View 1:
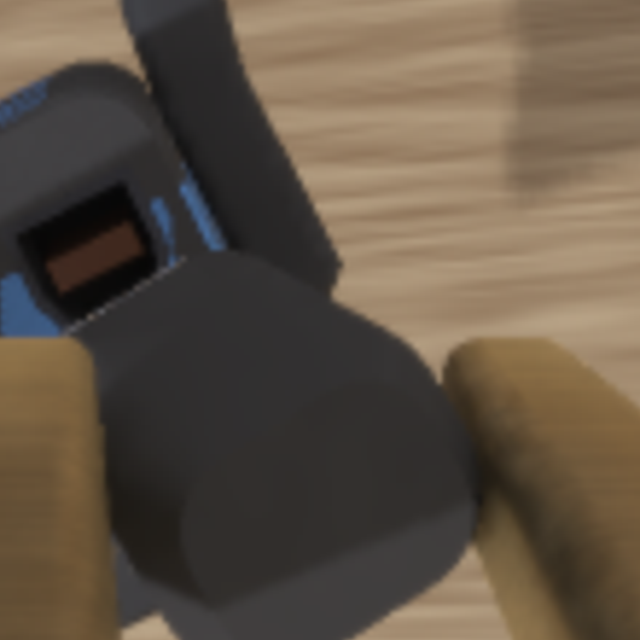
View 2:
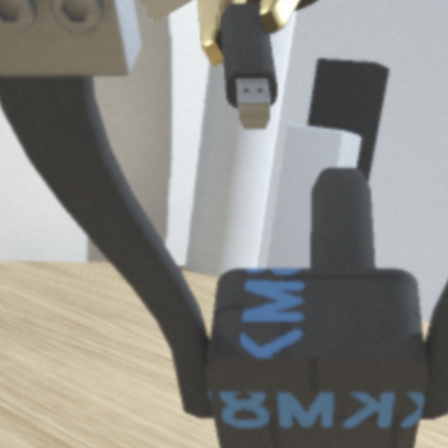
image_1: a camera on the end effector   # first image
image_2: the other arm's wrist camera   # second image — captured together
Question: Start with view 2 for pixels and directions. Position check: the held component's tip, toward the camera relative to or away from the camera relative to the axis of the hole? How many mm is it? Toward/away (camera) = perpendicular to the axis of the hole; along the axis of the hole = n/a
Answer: 1.1 mm toward
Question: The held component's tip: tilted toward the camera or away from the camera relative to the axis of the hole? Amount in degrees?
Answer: 1° toward
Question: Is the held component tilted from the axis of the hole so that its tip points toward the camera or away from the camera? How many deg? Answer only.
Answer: 1° toward
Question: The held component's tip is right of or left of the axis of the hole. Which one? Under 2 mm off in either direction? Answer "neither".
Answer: left
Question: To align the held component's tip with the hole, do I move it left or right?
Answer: right
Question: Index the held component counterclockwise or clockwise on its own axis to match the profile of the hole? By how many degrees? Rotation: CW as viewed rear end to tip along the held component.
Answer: 3° clockwise
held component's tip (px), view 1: (153, 360)
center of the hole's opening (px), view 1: (94, 259)
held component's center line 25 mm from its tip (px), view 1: (221, 423)
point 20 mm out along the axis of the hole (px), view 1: (93, 302)
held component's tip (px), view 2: (254, 116)
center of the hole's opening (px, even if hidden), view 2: (260, 307)
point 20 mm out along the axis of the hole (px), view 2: (265, 242)
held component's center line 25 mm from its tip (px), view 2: (248, 66)
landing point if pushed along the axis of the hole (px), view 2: (236, 301)
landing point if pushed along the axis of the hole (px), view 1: (143, 204)
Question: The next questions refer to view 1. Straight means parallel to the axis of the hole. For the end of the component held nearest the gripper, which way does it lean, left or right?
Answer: right
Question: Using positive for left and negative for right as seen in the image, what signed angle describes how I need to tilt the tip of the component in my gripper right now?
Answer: -6°
